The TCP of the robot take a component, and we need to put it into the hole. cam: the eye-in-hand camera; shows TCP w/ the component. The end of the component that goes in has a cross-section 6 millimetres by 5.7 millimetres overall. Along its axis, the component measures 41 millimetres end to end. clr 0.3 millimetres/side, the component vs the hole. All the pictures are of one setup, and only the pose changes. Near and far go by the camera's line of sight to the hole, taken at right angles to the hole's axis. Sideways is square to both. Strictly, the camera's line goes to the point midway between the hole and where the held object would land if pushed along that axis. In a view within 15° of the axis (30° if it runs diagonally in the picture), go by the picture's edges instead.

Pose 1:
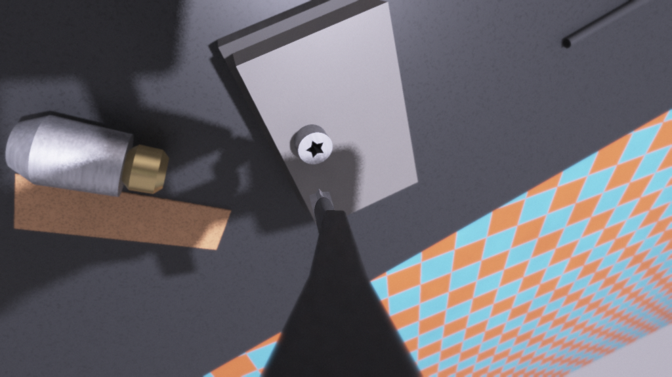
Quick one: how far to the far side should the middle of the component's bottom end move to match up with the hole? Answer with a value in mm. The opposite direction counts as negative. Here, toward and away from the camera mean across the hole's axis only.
-0.1

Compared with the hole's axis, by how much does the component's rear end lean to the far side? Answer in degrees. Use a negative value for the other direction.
5

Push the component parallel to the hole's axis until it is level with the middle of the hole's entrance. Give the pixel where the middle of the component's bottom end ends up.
(300, 156)

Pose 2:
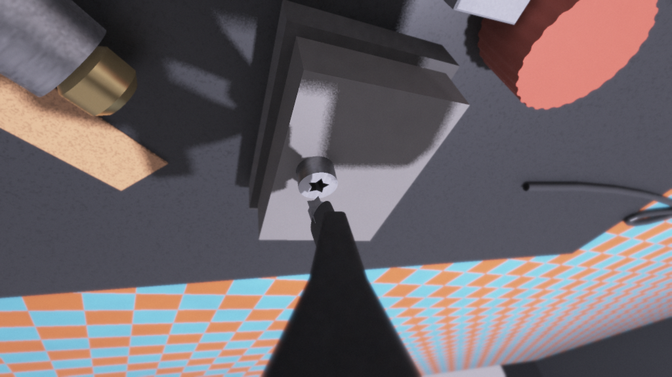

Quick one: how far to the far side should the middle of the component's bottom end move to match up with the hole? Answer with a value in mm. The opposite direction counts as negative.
0.5

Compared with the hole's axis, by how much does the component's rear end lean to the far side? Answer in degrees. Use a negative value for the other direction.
-14

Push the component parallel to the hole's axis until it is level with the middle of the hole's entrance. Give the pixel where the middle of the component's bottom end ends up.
(312, 186)

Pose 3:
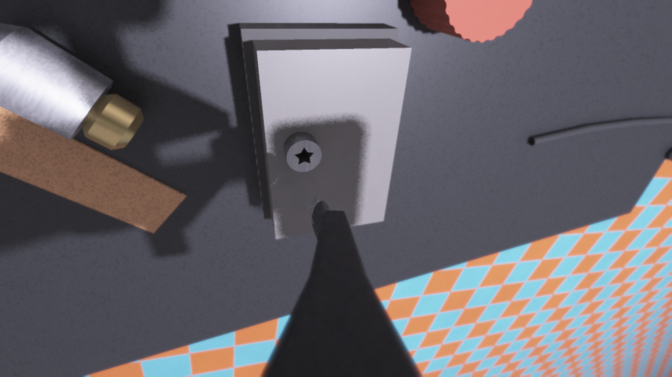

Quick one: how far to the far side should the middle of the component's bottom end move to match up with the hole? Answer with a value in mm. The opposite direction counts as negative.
-3.3

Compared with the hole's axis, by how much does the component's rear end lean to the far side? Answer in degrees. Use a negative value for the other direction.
0

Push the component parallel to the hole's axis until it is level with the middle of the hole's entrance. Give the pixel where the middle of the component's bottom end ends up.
(301, 166)

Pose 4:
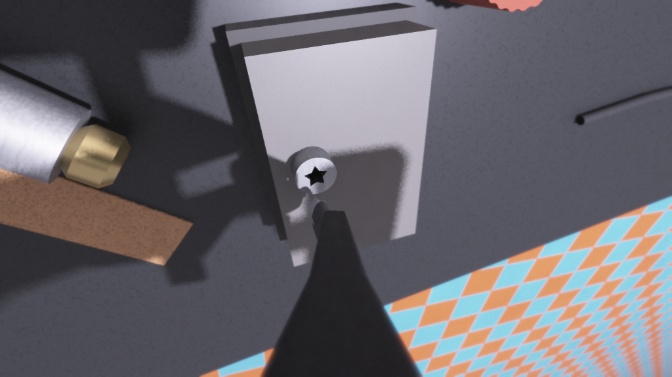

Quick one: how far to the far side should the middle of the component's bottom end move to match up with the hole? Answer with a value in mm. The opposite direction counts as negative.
-7.6

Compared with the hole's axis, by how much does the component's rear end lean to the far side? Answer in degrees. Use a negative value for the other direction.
0

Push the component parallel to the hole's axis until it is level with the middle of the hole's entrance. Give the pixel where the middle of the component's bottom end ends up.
(313, 198)

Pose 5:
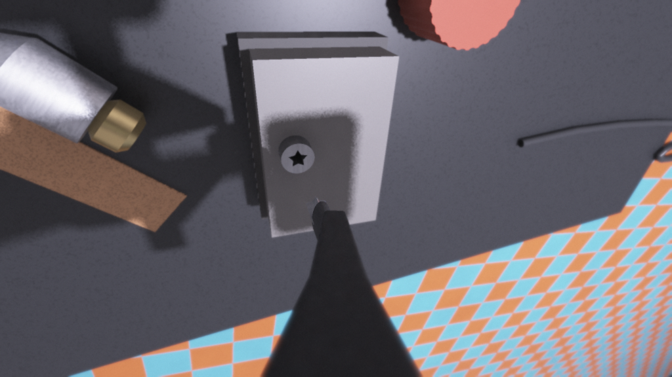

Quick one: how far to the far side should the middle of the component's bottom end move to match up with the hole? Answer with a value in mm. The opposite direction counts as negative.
0.0

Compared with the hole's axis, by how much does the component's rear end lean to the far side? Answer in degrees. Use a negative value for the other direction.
0

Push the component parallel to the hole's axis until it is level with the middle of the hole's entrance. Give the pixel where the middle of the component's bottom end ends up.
(298, 158)
